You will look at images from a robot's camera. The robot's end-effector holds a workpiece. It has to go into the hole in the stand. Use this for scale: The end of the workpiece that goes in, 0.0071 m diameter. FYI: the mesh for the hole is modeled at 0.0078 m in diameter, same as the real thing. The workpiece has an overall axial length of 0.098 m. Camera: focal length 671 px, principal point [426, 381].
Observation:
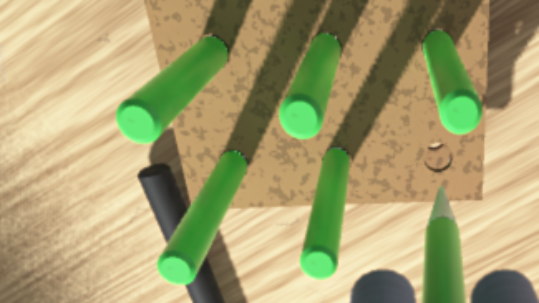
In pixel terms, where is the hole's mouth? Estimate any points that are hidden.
[438, 157]
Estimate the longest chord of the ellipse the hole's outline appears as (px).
30
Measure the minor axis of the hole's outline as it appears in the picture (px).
29
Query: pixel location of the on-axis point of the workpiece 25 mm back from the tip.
[442, 218]
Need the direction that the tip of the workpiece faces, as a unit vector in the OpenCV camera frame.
[0.01, -0.51, 0.86]
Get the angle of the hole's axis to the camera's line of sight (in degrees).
18
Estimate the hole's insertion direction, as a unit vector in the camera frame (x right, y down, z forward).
[-0.05, -0.59, 0.81]
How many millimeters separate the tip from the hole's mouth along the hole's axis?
14.0 mm
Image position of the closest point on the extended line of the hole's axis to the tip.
[442, 175]
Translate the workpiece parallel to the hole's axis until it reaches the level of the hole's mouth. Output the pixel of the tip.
[437, 170]
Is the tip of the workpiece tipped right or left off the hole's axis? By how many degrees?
3 degrees right
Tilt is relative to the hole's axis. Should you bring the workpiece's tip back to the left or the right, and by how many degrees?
The left, 3°
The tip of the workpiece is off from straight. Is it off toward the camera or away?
away
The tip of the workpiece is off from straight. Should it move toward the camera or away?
toward
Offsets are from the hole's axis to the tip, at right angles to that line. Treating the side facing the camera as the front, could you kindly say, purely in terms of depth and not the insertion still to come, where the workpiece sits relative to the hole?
Behind it
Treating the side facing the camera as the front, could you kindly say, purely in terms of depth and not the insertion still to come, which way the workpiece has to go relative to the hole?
Toward the front
